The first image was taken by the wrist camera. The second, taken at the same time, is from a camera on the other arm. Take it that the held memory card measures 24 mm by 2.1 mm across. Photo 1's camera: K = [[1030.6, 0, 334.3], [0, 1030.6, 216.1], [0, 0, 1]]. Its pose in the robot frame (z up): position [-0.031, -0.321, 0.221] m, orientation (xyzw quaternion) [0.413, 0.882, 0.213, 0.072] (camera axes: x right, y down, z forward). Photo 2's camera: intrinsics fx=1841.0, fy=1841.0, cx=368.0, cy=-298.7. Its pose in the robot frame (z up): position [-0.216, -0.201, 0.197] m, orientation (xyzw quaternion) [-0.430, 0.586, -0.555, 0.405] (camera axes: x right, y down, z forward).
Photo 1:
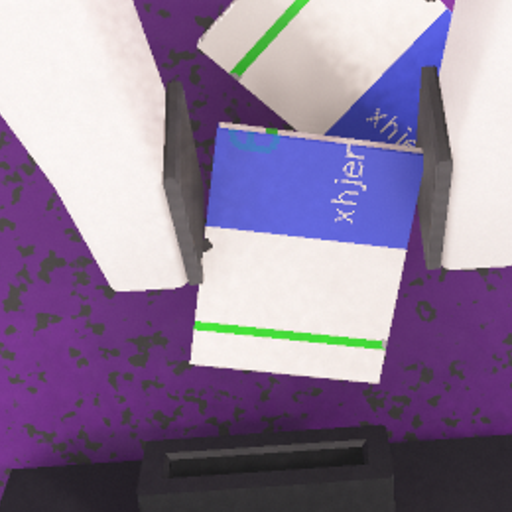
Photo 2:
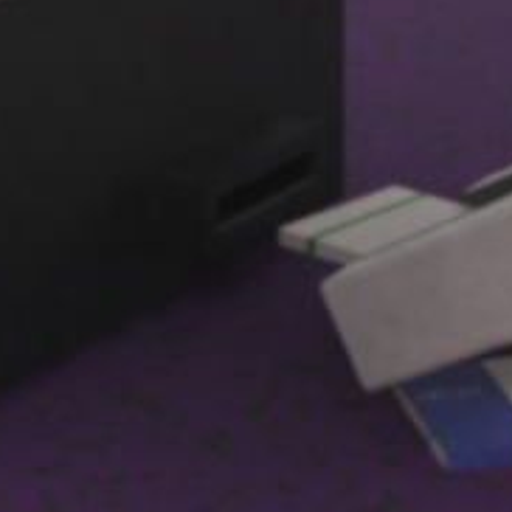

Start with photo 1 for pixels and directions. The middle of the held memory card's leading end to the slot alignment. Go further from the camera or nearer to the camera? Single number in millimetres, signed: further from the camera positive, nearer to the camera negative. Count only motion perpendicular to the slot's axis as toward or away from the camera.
0

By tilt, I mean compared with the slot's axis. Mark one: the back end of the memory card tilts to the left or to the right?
right

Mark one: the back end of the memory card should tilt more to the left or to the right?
left
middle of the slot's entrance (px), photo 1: (265, 458)
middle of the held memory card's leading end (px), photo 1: (285, 370)
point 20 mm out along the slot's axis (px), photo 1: (253, 330)
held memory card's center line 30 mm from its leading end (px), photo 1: (320, 153)
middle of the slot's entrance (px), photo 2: (269, 188)
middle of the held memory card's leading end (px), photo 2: (337, 213)
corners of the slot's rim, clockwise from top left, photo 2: (220, 200), (315, 151), (315, 176), (220, 227)
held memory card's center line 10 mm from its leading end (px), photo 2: (392, 229)
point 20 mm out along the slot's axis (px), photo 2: (390, 210)
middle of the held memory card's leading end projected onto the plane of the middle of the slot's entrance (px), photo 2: (257, 198)
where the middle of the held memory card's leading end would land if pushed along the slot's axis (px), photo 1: (292, 454)
